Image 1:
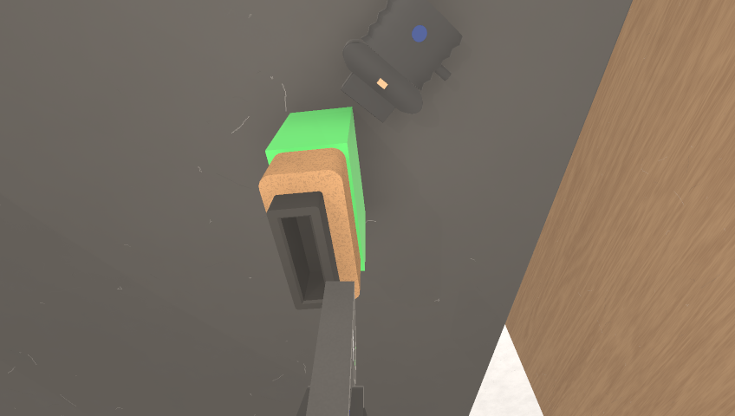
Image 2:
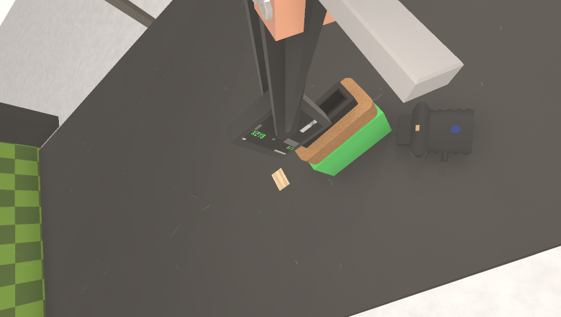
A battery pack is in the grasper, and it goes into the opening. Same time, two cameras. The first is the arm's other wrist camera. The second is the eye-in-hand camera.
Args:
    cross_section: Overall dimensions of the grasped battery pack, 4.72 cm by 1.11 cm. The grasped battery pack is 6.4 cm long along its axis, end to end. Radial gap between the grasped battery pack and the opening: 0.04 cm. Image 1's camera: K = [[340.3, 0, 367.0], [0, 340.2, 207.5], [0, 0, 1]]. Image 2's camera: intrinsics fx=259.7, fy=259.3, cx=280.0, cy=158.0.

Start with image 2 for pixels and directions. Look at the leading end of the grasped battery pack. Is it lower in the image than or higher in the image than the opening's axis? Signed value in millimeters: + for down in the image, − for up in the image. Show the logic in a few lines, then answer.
Leading end at [303, 136], opening at [319, 113]
Gap along the axis ≈ 17.4 mm
Pushed straight in, it lands at [311, 141]
Its miss has a component of 26.6 px down in the image
Scale that way ≈ 1.16 px/mm
Offset = 26.6 / 1.16 = 22.9 mm
Answer: 22.9
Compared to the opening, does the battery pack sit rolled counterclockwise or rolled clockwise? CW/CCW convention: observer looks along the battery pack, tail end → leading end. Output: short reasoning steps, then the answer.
Across its leading end, its midline runs from [279, 153] to [328, 118]
Matched to the opening, that would run from [280, 156] to [326, 115]
So it's rolled about 6° clockwise
Answer: clockwise
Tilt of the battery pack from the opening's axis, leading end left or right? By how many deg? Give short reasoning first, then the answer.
Leading end at [303, 136]
50 mm back along its center line: [268, 117]
If it were straight, that would be at [268, 117]
The difference has a component of 0.0 px right
At about 1.44 px/mm, that's 0.0 / 1.44 = 0.0 mm
Its tail end leans asin(0.0 / 50) = 0° that way
Answer: 0 degrees
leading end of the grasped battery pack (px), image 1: [342, 321]
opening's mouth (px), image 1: [305, 263]
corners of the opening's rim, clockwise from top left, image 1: [280, 219], [308, 217], [327, 300], [303, 302]
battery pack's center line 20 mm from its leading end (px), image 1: [339, 364]
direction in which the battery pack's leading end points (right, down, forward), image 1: [0.00, -0.53, 0.85]
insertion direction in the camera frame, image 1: [0.00, -0.53, 0.85]
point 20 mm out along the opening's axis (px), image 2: [309, 105]
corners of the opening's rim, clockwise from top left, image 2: [294, 128], [337, 88], [346, 98], [301, 137]
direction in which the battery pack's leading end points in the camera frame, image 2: [0.49, 0.16, 0.86]
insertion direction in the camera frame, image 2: [0.49, 0.16, 0.86]
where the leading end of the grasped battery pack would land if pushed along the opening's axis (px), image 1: [344, 291]
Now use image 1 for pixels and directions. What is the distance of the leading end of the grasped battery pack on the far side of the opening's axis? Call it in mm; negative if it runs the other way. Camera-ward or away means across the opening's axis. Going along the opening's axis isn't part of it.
14.1
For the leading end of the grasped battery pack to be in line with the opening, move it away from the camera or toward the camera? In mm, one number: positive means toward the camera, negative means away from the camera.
14.1
